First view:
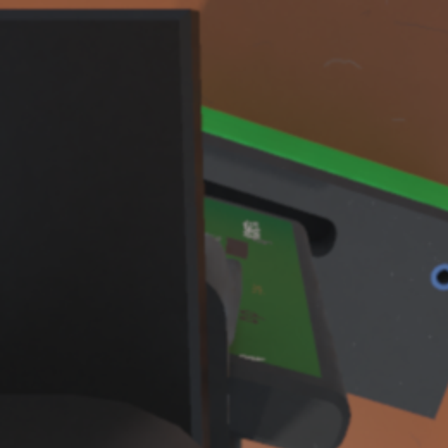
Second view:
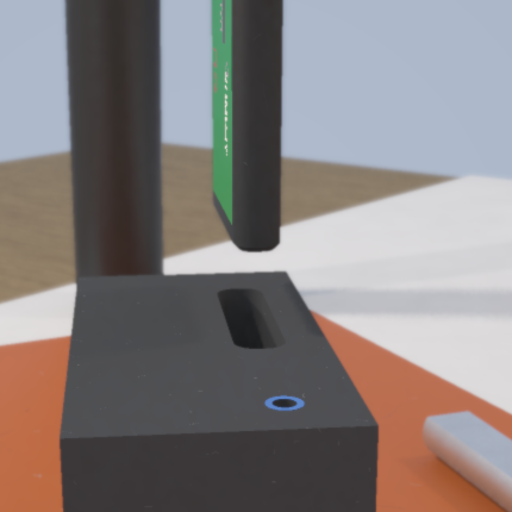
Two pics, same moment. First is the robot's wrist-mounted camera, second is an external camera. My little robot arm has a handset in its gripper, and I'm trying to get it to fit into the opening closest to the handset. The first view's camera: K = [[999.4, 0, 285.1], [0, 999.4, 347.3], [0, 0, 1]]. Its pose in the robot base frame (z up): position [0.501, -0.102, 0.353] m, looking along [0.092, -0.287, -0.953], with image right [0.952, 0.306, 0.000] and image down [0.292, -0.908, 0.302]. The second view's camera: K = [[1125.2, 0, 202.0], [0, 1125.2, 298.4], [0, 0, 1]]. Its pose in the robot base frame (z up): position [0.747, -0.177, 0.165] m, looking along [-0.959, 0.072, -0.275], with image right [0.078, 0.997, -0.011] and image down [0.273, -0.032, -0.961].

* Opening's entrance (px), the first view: (251, 215)
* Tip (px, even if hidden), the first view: (215, 218)
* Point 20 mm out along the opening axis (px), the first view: (248, 230)
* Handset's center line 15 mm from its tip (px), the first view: (212, 230)
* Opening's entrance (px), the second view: (248, 316)
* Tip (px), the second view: (244, 227)
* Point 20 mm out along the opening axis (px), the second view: (248, 228)
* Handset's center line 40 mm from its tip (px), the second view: (244, 47)
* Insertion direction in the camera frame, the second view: [0.01, 0.96, 0.27]
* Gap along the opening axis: 18.4 mm
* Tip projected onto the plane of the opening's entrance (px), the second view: (244, 305)
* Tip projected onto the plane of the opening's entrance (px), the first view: (219, 205)
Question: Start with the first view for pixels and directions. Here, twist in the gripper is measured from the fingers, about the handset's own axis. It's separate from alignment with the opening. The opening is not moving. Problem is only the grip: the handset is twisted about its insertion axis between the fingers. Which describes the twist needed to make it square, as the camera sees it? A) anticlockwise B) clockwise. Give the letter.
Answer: A
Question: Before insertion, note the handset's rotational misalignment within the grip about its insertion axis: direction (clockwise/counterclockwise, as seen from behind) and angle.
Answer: Clockwise, 16°
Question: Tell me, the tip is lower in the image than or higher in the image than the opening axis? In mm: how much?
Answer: Higher, 2.6 mm
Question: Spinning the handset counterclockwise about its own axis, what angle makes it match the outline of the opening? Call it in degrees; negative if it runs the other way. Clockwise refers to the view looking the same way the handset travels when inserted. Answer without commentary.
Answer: -1
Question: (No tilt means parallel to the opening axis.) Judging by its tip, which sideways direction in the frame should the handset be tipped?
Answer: Right
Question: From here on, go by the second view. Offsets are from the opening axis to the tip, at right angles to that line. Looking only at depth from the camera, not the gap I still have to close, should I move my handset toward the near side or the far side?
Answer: Toward the near side.
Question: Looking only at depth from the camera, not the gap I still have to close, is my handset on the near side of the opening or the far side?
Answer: It's on the far side.
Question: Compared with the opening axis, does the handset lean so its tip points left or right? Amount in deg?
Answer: 0 degrees
